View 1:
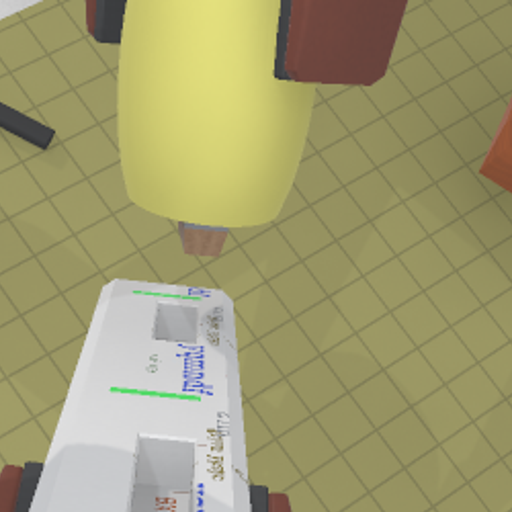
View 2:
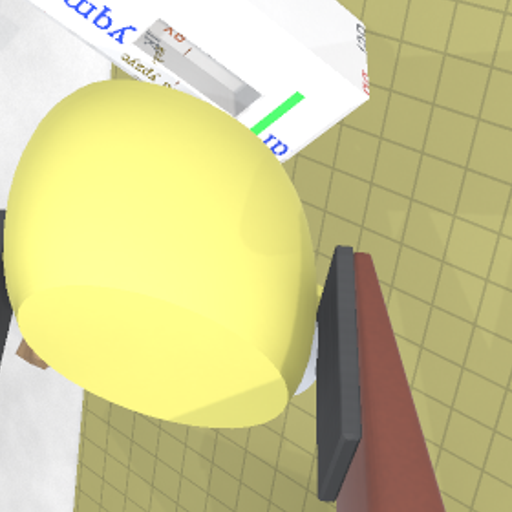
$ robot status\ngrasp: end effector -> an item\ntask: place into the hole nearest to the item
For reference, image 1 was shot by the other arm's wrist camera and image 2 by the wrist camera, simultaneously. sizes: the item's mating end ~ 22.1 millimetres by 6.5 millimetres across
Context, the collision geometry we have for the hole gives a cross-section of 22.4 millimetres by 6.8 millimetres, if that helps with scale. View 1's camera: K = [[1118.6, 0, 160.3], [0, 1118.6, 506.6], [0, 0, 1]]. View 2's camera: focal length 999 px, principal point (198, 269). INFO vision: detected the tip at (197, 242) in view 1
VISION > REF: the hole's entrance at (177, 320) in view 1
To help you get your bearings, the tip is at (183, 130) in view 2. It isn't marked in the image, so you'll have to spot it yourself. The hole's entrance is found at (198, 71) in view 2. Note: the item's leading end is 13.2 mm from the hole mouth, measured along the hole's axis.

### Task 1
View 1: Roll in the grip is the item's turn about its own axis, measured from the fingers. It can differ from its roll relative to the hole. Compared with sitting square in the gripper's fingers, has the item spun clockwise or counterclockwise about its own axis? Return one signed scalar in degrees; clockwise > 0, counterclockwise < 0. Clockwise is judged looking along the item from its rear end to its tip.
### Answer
31

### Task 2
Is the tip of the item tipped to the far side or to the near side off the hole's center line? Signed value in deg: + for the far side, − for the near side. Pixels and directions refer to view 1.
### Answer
0

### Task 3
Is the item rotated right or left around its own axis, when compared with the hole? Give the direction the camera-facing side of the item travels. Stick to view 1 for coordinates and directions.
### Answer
Right

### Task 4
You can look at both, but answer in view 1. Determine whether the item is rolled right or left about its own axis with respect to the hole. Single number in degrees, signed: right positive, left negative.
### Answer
4

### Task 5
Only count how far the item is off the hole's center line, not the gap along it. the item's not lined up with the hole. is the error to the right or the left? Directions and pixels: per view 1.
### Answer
to the right
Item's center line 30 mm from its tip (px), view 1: (220, 41)
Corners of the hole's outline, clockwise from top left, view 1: (159, 301), (197, 305), (197, 343), (153, 338)
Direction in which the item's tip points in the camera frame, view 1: [-0.10, 0.90, 0.43]
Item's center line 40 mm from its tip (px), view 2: (160, 332)
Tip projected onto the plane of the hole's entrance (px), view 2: (189, 77)
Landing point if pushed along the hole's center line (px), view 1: (188, 322)
